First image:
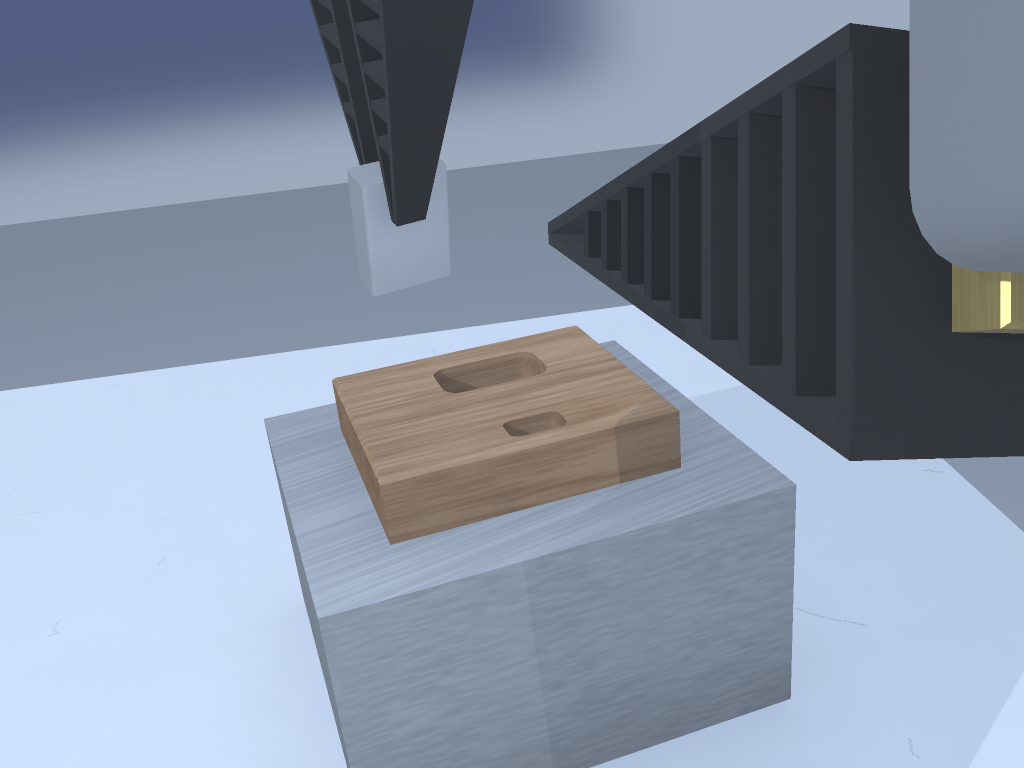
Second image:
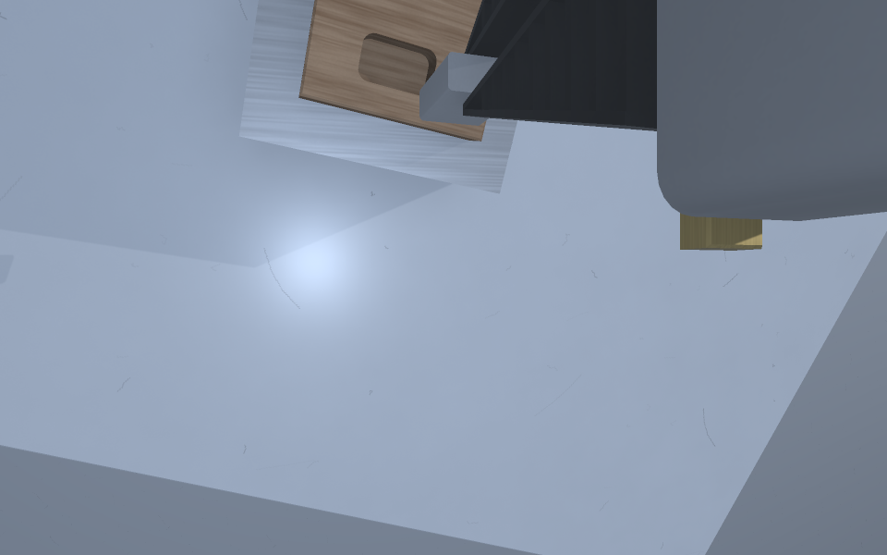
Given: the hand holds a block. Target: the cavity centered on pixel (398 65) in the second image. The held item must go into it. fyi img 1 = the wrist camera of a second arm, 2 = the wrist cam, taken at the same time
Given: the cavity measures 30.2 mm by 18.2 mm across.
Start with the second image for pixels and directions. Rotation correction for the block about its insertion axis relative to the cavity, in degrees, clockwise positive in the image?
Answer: +9

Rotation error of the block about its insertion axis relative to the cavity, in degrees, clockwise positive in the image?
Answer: -9

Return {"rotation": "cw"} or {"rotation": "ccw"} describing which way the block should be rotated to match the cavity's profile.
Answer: {"rotation": "cw"}

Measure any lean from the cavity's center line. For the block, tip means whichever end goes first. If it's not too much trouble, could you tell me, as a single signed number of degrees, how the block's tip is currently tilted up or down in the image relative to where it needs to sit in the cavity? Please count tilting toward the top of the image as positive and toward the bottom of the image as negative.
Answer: -15°

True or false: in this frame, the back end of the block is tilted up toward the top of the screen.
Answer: True

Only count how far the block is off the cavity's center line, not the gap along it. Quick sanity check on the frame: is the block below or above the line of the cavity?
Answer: Below

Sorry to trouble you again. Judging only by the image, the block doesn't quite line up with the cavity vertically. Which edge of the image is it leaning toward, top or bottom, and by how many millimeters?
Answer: Bottom, 17 mm

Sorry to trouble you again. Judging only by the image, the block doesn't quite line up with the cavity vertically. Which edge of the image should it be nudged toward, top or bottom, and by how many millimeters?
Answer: Top, 17 mm

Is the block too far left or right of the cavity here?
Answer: right

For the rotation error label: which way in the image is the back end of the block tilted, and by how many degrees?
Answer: Right, 3°

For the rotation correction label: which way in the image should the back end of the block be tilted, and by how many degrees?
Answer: Left, 3°
